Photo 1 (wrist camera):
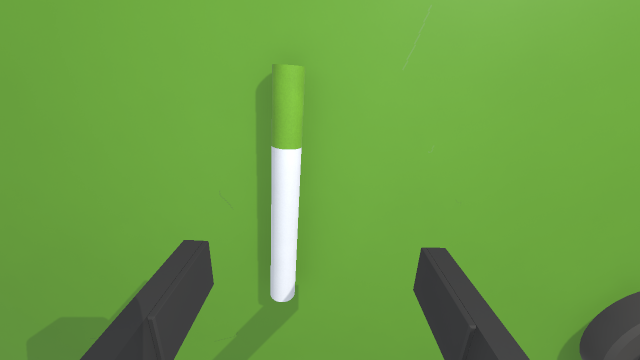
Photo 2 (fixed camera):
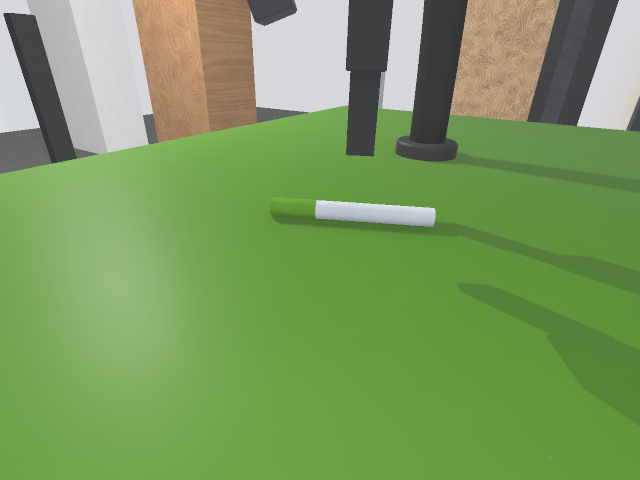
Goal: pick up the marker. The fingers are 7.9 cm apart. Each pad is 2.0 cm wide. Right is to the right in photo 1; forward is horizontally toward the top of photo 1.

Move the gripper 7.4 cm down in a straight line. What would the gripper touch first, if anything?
The table
